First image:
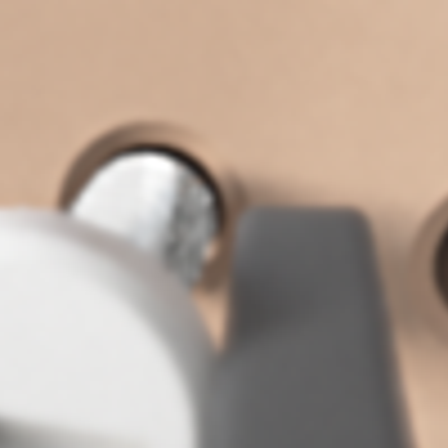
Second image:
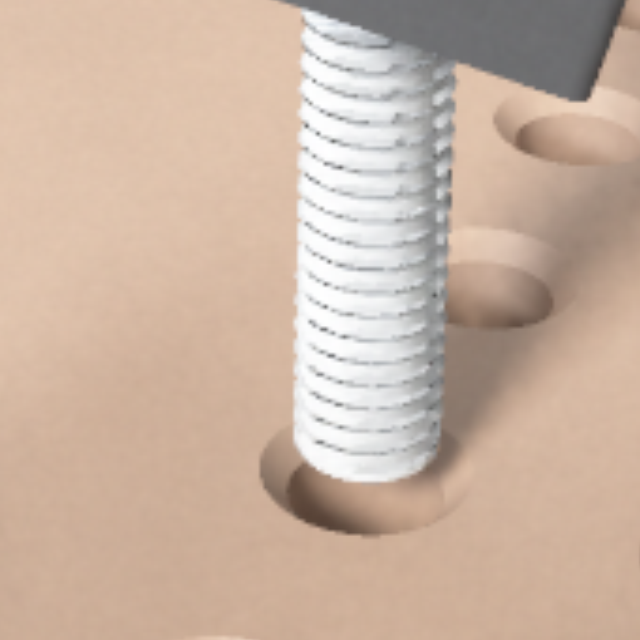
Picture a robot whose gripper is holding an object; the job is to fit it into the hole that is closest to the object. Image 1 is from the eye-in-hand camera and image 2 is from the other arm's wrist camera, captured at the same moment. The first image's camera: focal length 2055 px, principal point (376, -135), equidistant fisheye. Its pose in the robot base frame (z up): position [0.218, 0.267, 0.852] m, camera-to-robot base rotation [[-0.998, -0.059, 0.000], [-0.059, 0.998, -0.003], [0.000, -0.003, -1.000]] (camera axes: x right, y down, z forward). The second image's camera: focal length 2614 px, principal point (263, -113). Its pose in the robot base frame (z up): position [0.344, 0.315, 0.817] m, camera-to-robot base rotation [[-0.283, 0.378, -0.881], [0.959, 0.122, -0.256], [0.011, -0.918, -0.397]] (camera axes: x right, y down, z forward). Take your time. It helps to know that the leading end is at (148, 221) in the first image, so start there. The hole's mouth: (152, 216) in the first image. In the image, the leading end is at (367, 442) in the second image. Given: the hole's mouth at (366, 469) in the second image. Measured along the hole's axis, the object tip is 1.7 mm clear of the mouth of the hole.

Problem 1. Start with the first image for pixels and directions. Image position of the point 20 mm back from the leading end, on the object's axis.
(103, 290)
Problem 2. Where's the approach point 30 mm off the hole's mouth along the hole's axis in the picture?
(80, 327)
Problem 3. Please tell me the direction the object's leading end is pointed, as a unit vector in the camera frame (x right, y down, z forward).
[0.00, 0.00, 1.00]
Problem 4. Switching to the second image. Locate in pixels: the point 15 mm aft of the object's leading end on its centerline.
(374, 198)
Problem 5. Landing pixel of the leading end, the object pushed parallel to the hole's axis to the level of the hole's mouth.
(366, 469)
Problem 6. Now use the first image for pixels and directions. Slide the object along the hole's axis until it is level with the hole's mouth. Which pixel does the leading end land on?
(151, 216)
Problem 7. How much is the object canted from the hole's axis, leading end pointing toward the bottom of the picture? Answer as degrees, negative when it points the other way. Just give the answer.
0
